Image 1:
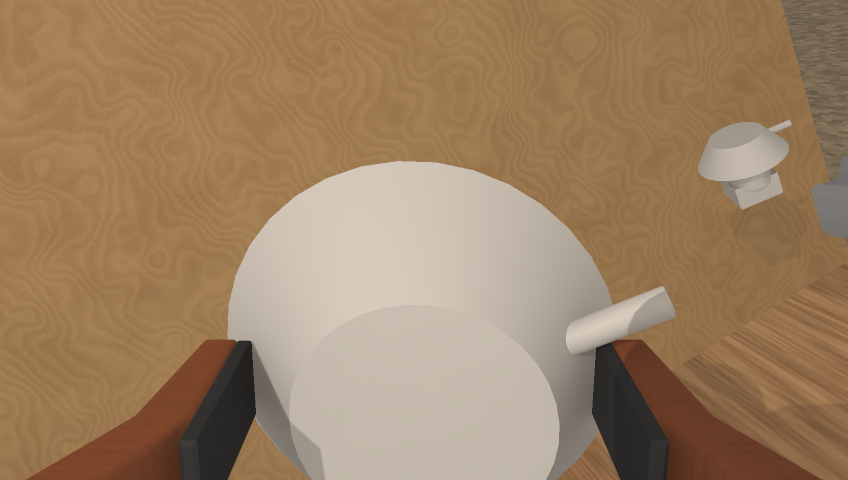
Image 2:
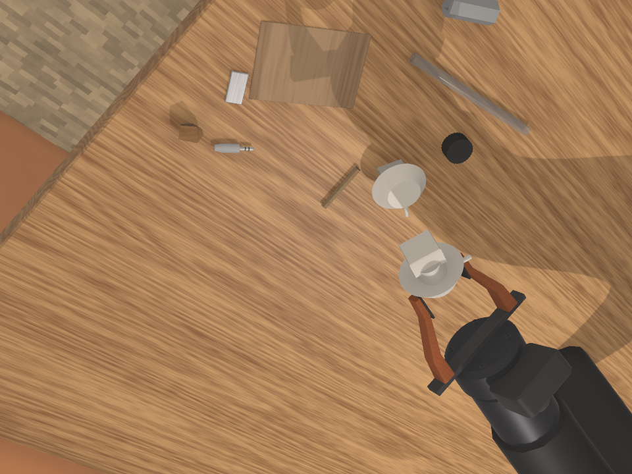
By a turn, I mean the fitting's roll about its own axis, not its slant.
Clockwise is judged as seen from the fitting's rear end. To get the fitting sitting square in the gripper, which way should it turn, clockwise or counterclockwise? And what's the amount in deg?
25 deg clockwise

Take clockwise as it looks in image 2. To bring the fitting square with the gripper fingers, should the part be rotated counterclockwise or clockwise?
Counterclockwise

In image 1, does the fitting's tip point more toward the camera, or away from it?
Away

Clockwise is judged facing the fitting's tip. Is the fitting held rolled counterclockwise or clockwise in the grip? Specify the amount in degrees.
25 deg clockwise

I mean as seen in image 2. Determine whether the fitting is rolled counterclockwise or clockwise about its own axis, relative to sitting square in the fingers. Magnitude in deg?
25 deg clockwise
